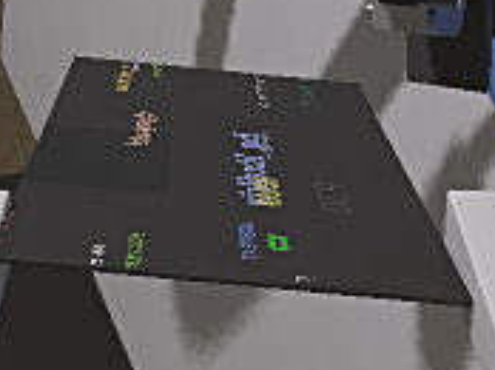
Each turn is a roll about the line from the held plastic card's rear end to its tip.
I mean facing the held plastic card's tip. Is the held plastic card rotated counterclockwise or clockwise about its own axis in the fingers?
Counterclockwise
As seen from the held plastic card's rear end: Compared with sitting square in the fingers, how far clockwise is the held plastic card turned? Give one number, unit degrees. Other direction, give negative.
6
